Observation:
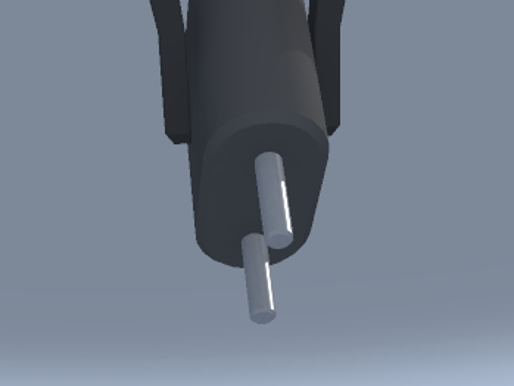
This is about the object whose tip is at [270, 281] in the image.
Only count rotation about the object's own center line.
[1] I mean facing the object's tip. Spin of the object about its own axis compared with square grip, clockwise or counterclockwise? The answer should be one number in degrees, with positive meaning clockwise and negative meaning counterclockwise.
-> 6
